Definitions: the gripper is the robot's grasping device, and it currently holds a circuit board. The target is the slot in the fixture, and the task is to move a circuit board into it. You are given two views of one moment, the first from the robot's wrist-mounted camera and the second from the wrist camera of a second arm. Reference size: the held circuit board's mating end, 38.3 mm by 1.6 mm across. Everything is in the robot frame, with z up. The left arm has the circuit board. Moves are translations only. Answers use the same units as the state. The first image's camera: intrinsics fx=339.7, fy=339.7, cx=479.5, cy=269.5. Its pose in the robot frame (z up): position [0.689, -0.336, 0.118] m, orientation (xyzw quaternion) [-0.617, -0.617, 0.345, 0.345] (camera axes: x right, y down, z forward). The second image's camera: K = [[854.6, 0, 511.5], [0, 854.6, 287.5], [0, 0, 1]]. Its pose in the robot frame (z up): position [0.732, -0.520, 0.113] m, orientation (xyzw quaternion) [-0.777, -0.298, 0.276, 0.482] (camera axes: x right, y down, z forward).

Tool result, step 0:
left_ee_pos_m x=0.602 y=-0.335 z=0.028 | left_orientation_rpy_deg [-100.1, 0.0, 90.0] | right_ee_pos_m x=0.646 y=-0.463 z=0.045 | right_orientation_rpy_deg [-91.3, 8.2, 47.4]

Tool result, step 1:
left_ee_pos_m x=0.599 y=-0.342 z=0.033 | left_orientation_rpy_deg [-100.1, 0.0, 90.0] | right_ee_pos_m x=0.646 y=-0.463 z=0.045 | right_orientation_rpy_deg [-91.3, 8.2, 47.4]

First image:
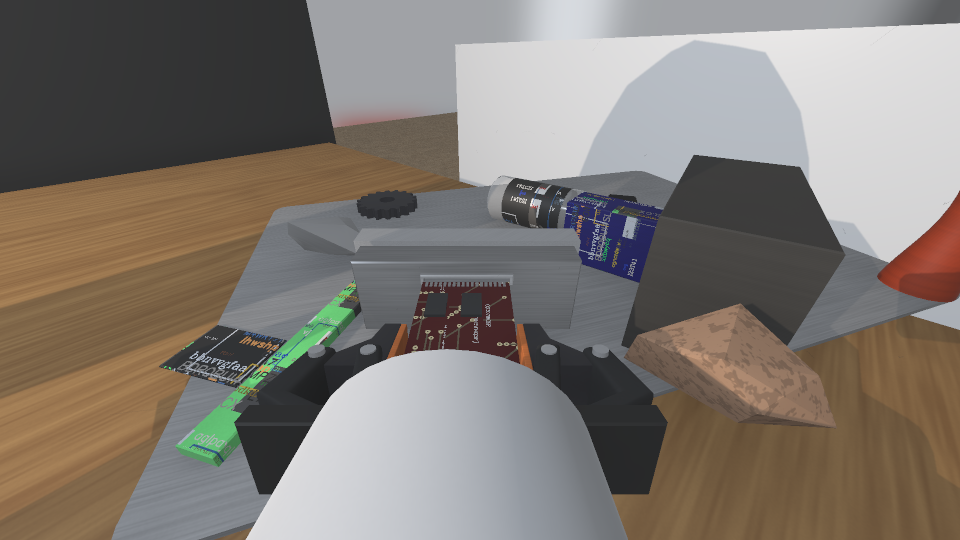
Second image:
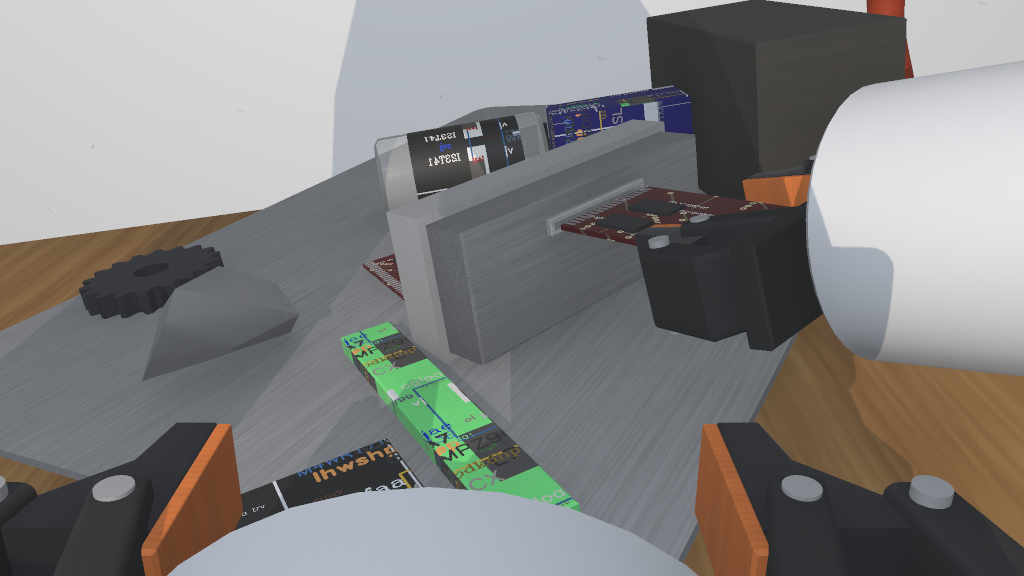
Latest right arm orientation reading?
[-91.3, 8.2, 47.4]

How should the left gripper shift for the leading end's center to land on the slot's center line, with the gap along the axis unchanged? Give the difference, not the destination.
x=0.000 y=0.000 z=0.000
